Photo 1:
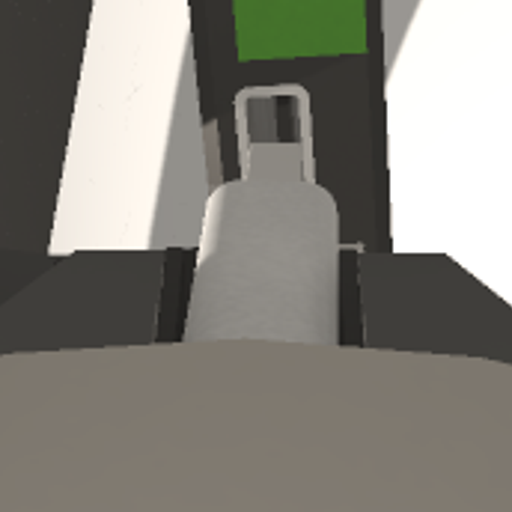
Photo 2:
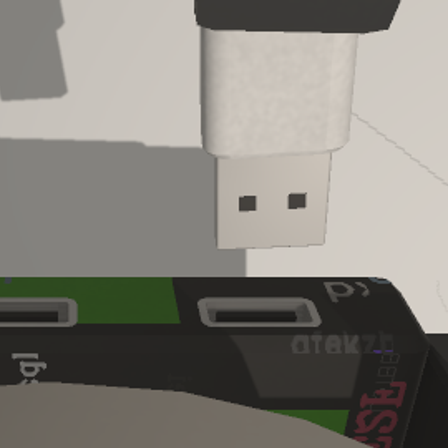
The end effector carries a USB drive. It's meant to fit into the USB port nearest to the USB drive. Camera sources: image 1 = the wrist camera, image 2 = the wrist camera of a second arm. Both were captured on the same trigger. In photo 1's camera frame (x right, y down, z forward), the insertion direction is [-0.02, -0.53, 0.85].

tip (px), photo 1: (276, 207)
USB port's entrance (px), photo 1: (276, 157)
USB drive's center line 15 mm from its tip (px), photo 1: (270, 281)
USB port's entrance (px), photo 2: (258, 312)
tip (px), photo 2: (268, 239)
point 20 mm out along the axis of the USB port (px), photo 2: (280, 152)
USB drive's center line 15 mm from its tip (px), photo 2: (273, 111)
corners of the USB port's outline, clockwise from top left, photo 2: (204, 302), (305, 302), (313, 322), (209, 322)
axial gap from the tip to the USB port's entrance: 9.7 mm
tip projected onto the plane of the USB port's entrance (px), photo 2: (258, 312)
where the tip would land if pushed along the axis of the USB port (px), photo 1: (276, 157)

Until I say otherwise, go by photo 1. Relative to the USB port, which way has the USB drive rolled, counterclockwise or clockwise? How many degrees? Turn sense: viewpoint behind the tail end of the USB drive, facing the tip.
5° clockwise

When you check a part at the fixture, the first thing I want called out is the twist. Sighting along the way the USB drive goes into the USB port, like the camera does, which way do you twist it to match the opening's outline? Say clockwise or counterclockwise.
counterclockwise

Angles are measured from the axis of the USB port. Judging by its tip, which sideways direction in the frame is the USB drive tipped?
Right

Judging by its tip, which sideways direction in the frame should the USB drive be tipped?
Left

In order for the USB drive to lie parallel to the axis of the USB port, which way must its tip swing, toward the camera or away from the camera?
toward

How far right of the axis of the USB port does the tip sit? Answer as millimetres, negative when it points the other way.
0.0

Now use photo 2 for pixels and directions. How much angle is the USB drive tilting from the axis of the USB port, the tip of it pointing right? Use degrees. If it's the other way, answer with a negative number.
5
